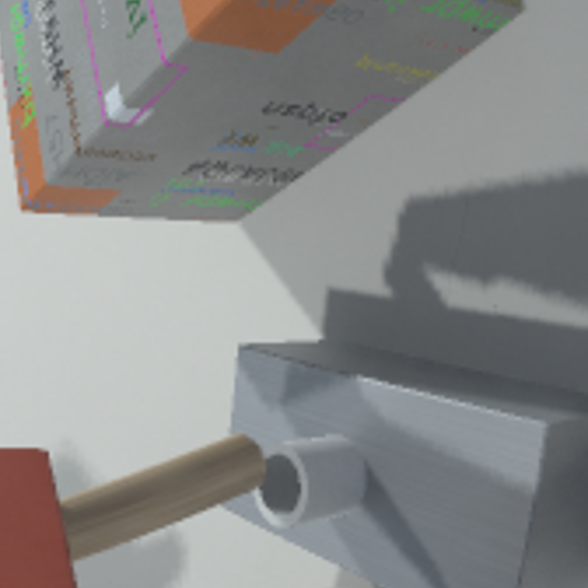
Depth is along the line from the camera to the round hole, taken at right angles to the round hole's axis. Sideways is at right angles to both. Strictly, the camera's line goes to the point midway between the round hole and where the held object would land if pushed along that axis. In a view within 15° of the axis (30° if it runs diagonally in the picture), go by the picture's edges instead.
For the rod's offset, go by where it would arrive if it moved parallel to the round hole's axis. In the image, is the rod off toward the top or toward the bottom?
Top
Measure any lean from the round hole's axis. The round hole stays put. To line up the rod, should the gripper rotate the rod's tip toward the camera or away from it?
Rotate the tip 6° away from the camera.
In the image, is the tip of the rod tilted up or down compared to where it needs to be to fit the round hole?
up
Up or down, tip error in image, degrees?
Up 13°
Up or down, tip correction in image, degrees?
Down 13°
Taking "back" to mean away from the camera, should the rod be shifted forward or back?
back
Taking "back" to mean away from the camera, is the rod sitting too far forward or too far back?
too far forward
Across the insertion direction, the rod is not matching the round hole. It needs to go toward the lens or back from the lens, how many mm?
Back from the lens, 4 mm.
